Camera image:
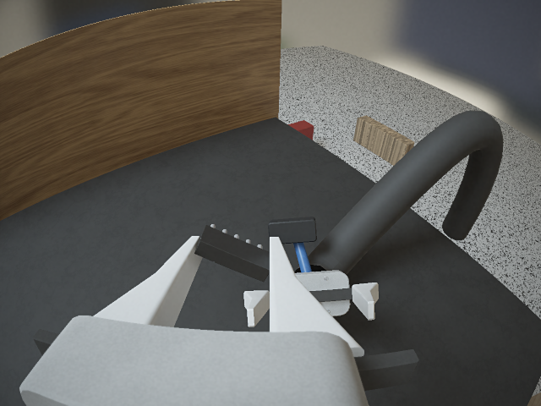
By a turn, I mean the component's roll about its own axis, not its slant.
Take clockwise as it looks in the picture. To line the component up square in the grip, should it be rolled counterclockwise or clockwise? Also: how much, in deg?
27° counterclockwise
